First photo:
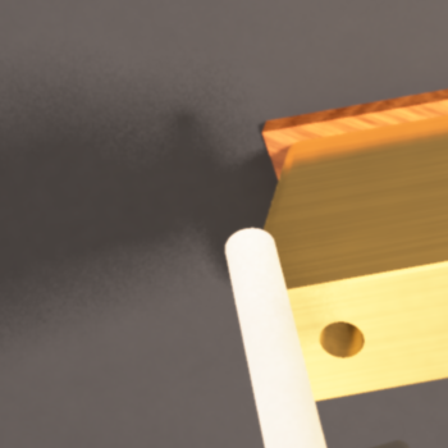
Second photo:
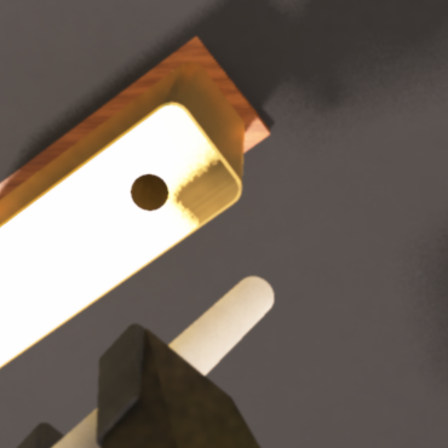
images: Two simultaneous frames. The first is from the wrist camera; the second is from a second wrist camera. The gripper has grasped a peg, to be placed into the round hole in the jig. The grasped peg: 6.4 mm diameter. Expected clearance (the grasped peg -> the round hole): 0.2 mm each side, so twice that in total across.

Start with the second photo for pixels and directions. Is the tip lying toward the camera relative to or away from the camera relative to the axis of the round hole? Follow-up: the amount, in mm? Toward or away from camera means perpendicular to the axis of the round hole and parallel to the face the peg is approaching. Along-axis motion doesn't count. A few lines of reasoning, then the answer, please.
The second photo: tip at [254, 295], round hole at [149, 192]
The first photo: tip at [250, 247], round hole at [342, 339]
Let g be the gap along the axis, d the offset away from the second photo's camera, and s the offset to the right in the second photo
s ≈ 20.2 mm
In the second photo it looks 9.5 mm out along the axis: 0.26 g + 0.94 d - 0.2 s = 9.5
In the first photo it looks -10.5 mm out along the axis: 0.57 g - 0.76 d - 0.32 s = -10.5
Solving: g = 8.9 mm, d = 12.0 mm
Final answer: 12.0 mm away
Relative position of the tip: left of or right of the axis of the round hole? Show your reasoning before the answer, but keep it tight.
Tip at [254, 295], round hole at [149, 192]
Gap along the axis ≈ 8.8 mm
Pushed straight in, it lands at [254, 278]
Its miss has a component of 118.3 px right
Scale that way ≈ 5.86 px/mm
Offset = 118.3 / 5.86 = 20.2 mm
Final answer: right
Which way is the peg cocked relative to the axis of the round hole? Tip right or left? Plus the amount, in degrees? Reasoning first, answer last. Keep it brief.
Tip at [254, 295]
20 mm back along its center line: [213, 334]
If it were straight, that would be at [254, 341]
The difference has a component of 41.4 px left
At about 6.86 px/mm, that's 41.4 / 6.86 = 6.0 mm
Its back end leans asin(6.0 / 20) = 17° that way, so its tip points right
Final answer: 17° right
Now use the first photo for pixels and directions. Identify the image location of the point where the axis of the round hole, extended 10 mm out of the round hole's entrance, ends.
[335, 378]
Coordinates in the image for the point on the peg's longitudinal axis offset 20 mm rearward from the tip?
[272, 345]
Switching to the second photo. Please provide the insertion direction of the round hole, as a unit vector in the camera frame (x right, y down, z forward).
[0.12, -0.22, 0.97]
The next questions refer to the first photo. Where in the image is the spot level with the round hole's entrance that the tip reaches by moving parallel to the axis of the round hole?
[260, 217]
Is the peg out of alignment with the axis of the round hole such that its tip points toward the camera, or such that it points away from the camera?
toward
